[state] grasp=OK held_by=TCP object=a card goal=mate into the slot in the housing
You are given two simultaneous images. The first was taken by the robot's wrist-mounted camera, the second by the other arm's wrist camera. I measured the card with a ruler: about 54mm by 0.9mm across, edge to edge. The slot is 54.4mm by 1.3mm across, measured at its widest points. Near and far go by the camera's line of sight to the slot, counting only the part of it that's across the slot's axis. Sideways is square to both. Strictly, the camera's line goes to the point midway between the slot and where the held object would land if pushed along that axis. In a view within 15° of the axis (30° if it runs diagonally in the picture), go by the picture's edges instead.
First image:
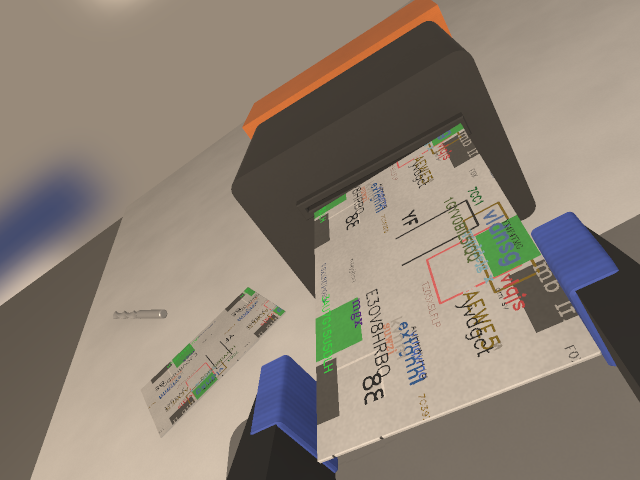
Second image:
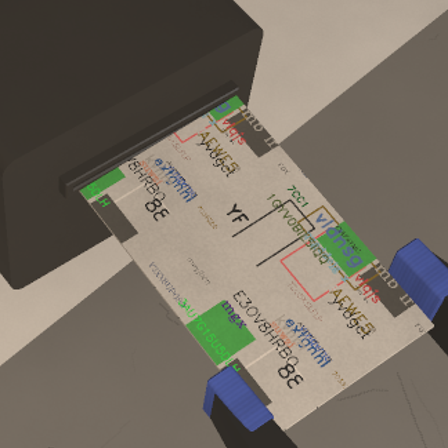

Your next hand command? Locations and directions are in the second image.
Tilt the card's tail end 3 degrees to the right and 5 degrees nearer to the camera, pivoting on its tip. Roll it 4 degrees clockwise, as seen from its tail end. Move the card 1.0 mm to the left and 0.8 mm nearer to the camera. Then slide it straight in.
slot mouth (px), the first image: [379, 172]
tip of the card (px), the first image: [383, 171]
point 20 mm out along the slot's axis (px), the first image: [384, 201]
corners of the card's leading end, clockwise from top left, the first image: [317, 210], [456, 125], [457, 127], [319, 212]
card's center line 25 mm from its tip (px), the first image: [394, 216]
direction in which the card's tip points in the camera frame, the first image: [-0.02, -0.61, 0.80]
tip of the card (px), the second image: [158, 142]
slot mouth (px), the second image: [154, 142]
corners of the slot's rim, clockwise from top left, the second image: [77, 185], [228, 99], [227, 102], [77, 187]
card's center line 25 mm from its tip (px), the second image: [213, 208]
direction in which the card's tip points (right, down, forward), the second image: [-0.58, -0.77, 0.27]
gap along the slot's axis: 0.4 mm
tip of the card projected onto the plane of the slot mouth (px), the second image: [158, 141]
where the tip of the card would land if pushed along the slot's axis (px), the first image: [383, 170]
